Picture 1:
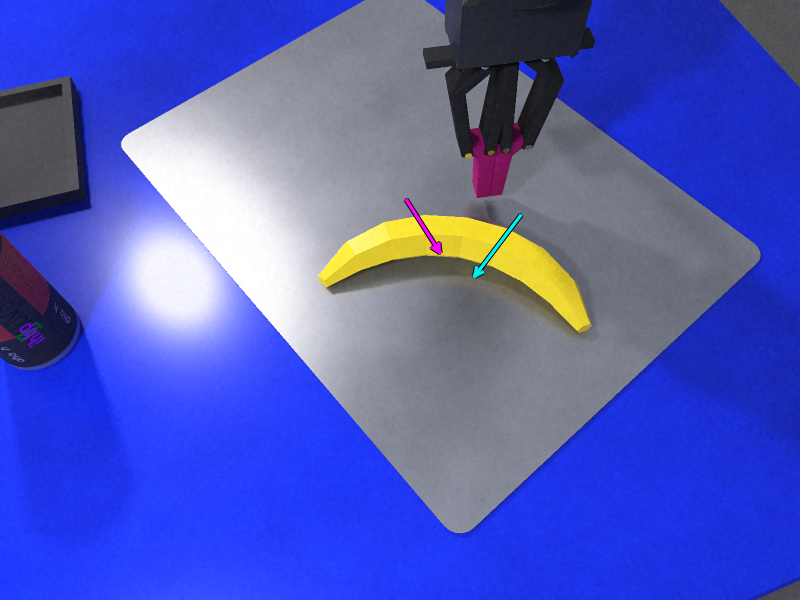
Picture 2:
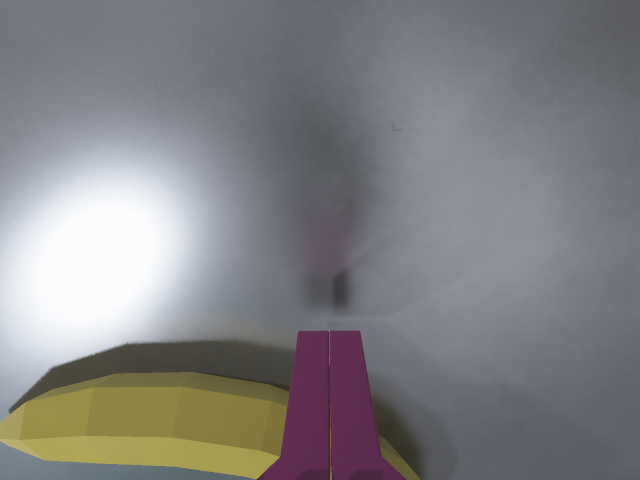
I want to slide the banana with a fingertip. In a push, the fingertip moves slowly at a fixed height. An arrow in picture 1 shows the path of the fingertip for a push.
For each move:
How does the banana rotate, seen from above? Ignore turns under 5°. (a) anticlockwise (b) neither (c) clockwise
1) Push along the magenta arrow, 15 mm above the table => a
